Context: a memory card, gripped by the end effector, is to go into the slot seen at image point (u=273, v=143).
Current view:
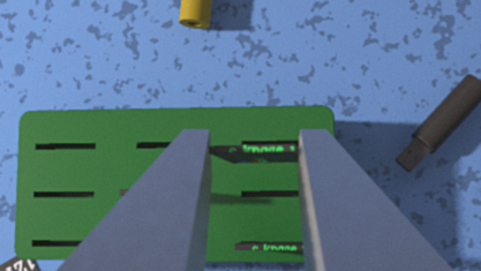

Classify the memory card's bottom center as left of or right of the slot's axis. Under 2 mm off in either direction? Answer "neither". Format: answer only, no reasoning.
neither
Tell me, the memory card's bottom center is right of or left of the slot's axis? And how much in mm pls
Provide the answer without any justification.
1 mm right
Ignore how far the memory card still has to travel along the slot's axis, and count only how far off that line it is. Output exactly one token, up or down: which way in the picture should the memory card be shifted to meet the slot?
up
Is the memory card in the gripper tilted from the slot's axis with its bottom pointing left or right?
right
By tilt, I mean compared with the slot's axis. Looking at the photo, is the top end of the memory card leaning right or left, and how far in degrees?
Left, 4°
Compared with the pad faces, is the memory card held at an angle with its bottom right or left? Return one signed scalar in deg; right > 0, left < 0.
10
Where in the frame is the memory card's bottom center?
(268, 159)
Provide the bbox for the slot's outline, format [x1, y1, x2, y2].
[241, 140, 306, 147]
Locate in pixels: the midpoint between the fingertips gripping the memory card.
(254, 153)
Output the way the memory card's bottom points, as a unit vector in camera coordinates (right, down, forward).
[0.18, 0.09, 0.98]
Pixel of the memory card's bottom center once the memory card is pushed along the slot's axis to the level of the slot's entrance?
(275, 167)
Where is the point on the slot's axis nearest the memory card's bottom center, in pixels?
(267, 132)
